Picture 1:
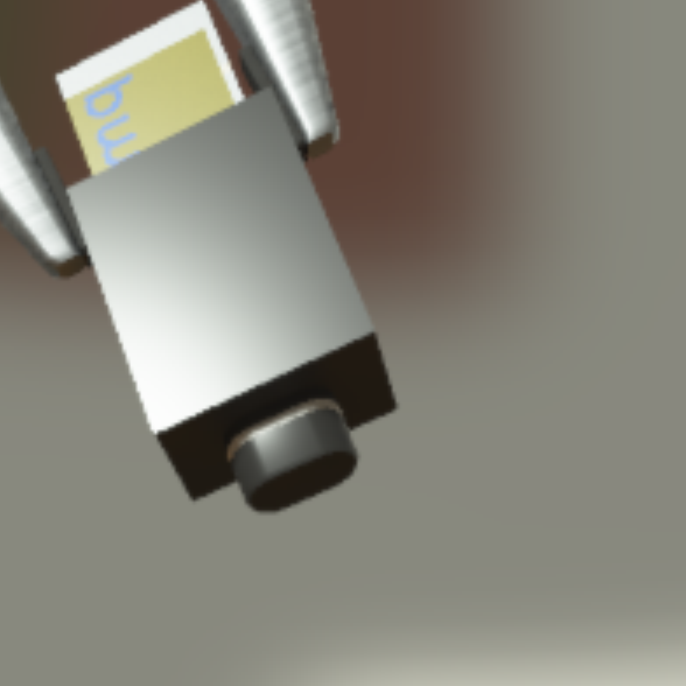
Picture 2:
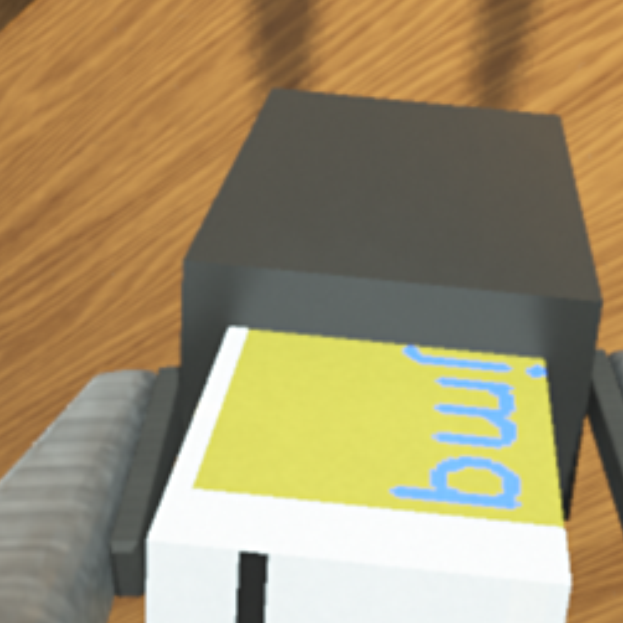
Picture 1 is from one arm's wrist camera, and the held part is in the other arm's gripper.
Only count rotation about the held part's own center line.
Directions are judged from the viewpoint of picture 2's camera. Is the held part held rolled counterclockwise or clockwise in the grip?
clockwise

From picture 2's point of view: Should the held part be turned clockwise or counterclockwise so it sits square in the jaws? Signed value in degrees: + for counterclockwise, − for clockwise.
6
